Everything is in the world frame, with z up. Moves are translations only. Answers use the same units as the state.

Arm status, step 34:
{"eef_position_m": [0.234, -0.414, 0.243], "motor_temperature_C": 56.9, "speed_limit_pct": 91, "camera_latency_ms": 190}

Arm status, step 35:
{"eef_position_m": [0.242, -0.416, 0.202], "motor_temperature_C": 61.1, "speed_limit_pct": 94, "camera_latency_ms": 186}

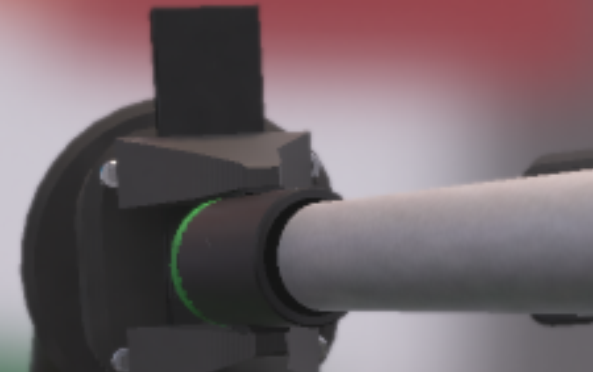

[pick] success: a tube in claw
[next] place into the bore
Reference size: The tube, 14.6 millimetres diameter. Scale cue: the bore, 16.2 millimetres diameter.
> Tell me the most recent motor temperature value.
61.1 C
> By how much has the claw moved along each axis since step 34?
[0.008, -0.002, -0.041]
